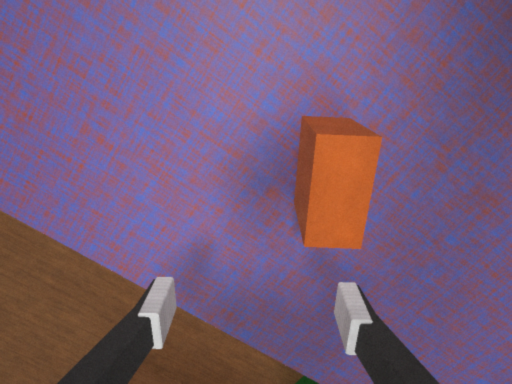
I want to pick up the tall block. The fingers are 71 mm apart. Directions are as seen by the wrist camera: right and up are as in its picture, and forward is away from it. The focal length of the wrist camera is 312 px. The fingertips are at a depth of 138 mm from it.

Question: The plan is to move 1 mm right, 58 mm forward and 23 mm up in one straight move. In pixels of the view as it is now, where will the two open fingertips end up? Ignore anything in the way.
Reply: (200, 226) and (313, 229)

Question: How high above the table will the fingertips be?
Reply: 44 mm

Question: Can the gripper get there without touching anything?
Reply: No.
